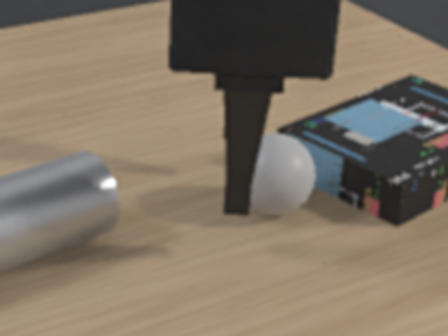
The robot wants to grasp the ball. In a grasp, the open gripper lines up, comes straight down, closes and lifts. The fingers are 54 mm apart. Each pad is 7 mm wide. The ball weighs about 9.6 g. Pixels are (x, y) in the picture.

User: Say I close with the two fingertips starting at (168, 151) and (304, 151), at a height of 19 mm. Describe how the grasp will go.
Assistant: A finger catches its edge, and pushes it aside.
